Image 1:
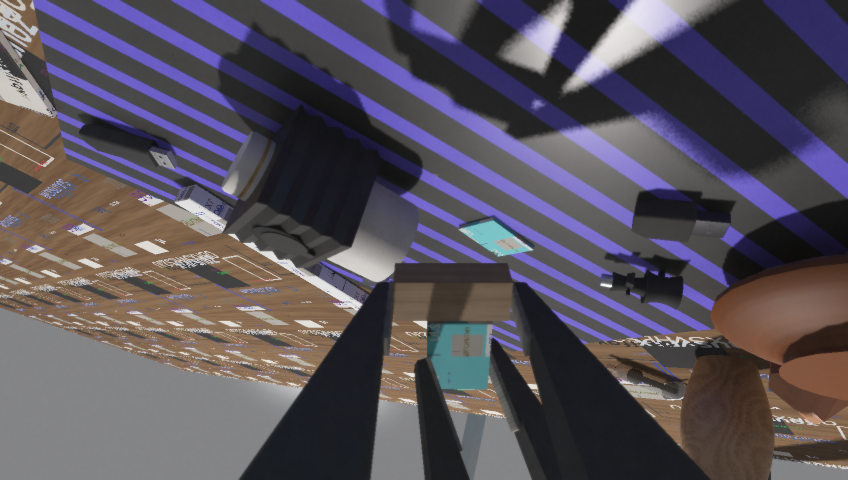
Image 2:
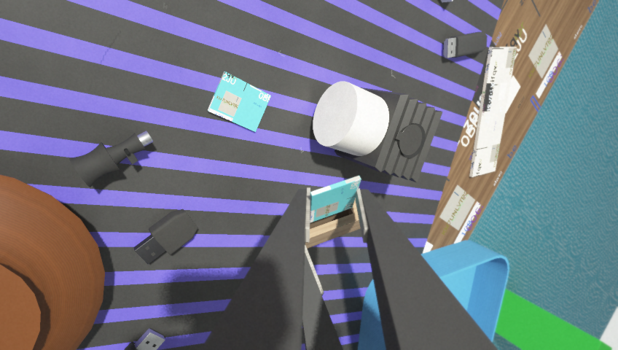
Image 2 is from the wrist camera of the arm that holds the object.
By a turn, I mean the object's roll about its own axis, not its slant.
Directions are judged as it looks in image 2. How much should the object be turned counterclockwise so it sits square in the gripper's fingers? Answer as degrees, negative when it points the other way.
-22.2

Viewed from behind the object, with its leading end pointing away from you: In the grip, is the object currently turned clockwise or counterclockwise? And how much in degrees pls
counterclockwise, 22.2 degrees

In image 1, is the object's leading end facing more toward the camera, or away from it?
toward
